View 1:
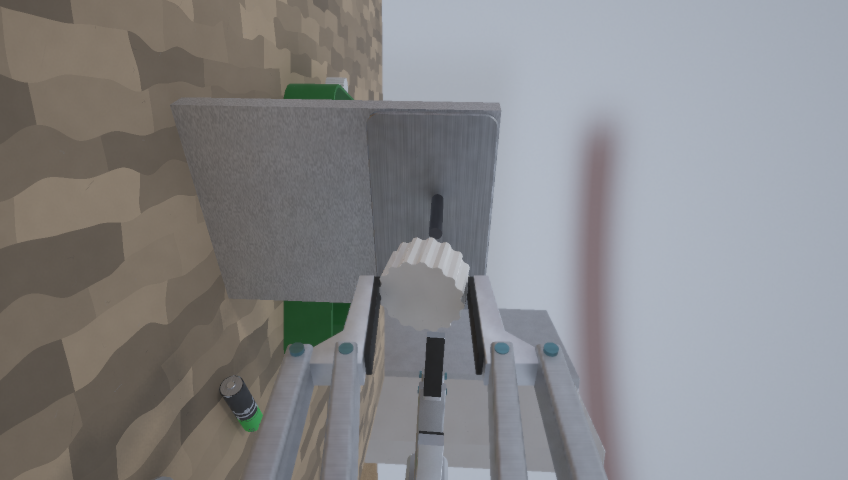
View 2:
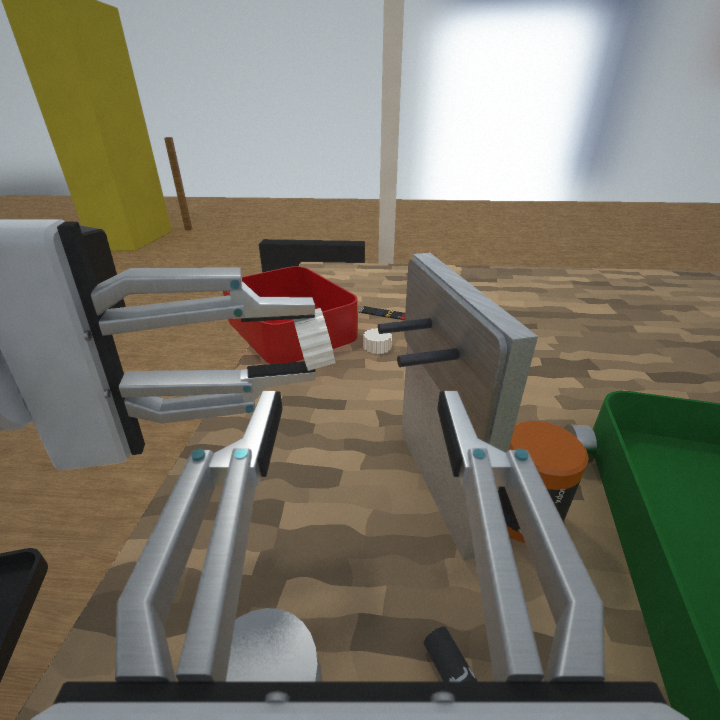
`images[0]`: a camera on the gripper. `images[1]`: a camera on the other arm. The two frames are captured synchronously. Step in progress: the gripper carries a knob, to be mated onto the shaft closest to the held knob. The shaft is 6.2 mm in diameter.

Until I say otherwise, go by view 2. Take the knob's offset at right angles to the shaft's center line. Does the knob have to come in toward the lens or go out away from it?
in
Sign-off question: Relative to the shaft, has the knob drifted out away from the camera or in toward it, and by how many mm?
Out away from the camera, 2 mm
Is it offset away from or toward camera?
Away
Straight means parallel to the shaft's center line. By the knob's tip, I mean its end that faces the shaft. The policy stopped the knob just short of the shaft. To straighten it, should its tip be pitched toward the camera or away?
Its tip should be pitched away from the camera.
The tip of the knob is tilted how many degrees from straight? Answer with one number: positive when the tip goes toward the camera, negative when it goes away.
+5°
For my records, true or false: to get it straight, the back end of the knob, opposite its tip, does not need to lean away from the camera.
True
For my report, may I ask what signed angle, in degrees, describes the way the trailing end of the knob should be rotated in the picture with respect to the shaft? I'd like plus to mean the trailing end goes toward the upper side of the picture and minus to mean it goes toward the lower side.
+8°
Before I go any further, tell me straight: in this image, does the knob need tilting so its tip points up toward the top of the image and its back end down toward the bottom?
No
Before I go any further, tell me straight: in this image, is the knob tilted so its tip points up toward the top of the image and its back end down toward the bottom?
Yes
